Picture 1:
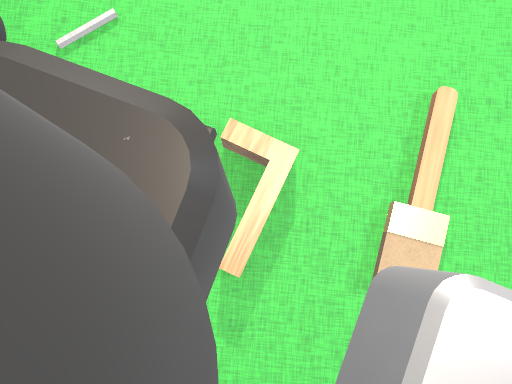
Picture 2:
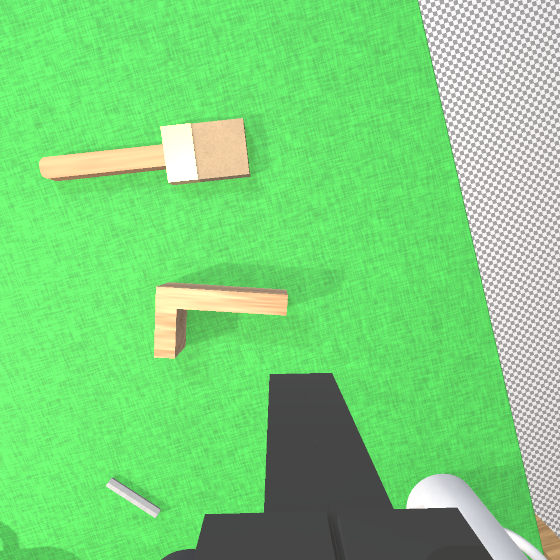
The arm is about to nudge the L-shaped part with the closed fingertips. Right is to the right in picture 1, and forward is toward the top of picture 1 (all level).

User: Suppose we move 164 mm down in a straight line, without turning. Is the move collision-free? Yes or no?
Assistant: No
